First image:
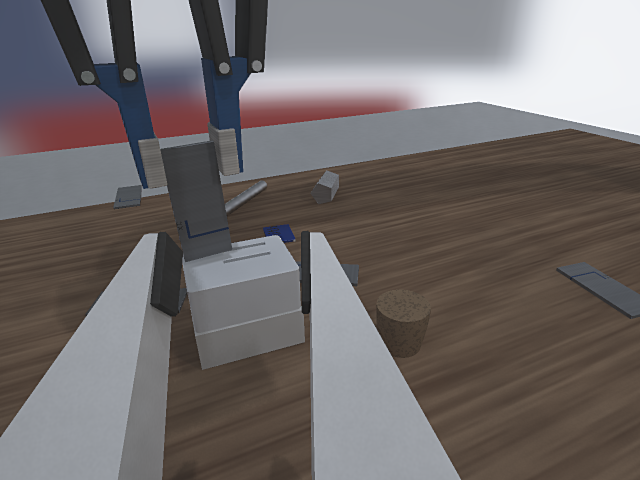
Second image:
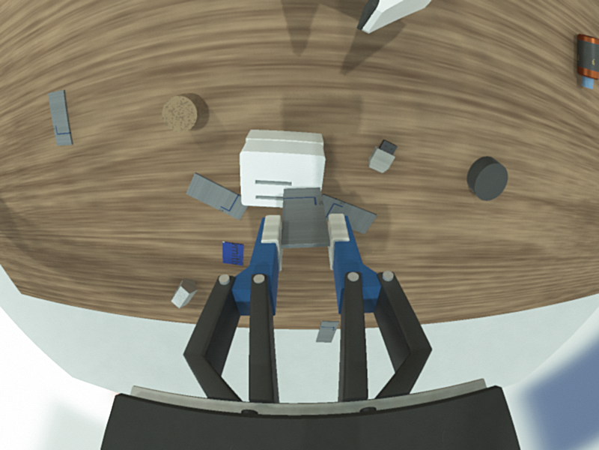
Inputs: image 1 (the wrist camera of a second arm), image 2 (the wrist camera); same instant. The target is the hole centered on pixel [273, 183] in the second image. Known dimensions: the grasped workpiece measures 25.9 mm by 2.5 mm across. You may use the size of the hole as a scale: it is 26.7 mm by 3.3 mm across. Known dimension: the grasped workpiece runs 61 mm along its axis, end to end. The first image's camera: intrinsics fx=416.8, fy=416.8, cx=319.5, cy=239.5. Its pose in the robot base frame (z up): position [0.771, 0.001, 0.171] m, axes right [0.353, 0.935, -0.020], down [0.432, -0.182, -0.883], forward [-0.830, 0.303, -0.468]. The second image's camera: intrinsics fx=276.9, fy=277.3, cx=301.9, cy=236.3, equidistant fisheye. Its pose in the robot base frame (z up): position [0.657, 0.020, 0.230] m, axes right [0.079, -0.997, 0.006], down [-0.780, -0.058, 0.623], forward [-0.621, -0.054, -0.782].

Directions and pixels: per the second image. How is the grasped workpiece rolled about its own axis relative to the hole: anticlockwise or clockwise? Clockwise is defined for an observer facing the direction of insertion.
anticlockwise
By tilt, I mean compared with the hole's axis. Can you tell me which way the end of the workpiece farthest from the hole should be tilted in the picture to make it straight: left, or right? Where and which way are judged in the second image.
Left
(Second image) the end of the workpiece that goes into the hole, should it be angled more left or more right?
right
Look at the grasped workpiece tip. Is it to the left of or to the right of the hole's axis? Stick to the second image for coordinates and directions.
right
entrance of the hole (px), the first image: [247, 256]
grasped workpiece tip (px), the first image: [208, 255]
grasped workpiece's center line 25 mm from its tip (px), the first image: [200, 213]
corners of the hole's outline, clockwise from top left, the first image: [223, 260], [269, 251], [270, 253], [224, 262]
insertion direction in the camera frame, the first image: [0.02, 0.88, 0.47]
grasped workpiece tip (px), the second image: [301, 189]
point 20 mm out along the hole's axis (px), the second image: [271, 197]
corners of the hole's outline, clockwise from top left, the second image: [255, 180], [292, 182], [291, 186], [255, 184]
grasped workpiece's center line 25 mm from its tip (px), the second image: [303, 208]
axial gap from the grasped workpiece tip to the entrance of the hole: 5.4 mm
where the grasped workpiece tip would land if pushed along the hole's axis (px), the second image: [301, 185]
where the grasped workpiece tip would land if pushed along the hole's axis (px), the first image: [210, 263]
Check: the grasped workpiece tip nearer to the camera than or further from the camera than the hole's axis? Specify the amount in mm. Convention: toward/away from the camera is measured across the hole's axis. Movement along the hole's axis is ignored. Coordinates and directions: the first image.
nearer, 1.5 mm
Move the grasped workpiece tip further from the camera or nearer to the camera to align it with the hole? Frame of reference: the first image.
further
